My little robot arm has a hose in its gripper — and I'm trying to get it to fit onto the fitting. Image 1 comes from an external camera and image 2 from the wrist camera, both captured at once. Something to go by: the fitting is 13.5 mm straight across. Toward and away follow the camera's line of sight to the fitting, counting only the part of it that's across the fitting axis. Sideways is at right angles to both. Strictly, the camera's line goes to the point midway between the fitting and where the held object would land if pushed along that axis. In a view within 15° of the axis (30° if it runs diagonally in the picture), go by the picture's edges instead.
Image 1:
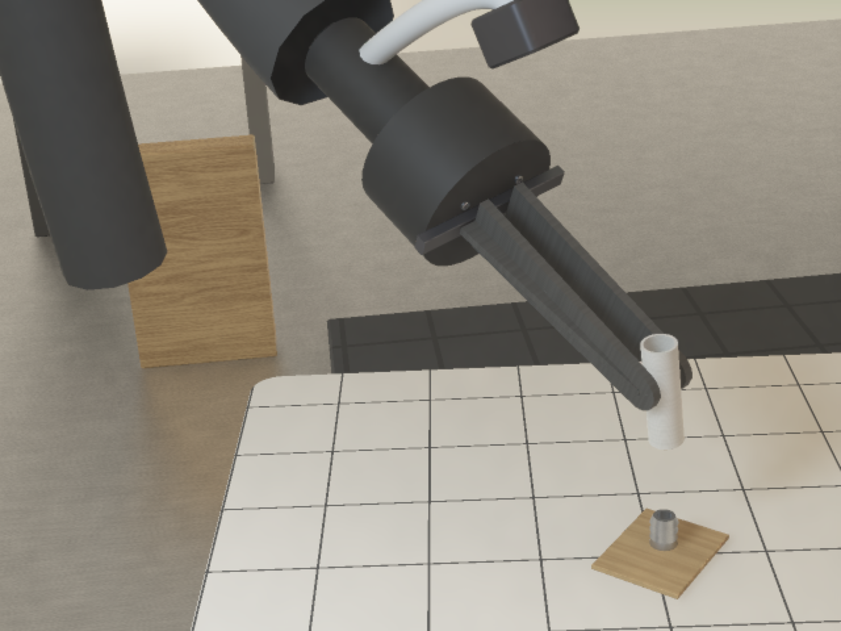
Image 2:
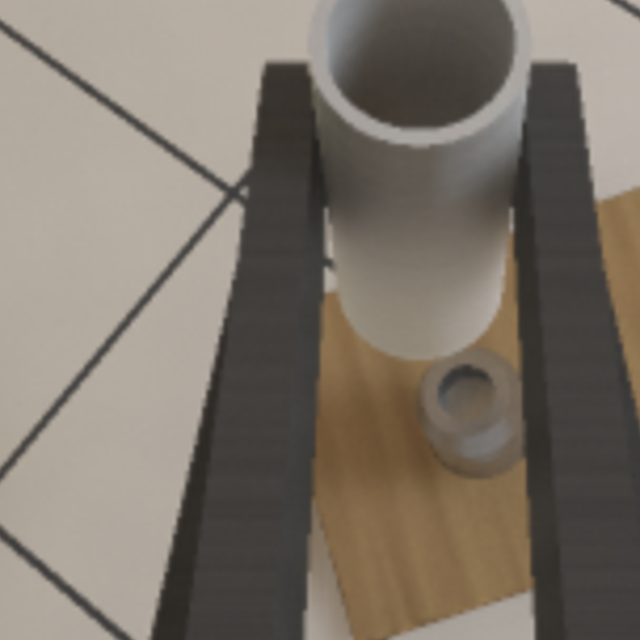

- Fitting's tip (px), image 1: (664,515)
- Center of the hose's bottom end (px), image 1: (666,439)
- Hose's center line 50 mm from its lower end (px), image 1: (659,348)
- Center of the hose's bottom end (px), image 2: (420,280)
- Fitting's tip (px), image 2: (466,392)
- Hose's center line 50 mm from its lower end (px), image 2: (419,57)
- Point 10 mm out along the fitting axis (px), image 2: (456,369)
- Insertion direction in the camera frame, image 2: [0.13, 0.40, 0.91]
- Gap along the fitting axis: 42 mm
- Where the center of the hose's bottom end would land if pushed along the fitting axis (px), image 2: (466,393)
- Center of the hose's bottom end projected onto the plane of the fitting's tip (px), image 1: (664,515)

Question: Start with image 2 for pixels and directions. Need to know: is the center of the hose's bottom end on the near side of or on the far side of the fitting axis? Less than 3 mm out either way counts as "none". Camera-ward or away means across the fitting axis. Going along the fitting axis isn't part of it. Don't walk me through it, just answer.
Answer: none

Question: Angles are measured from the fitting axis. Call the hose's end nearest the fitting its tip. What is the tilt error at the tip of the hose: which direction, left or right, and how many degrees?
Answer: Left, 7°
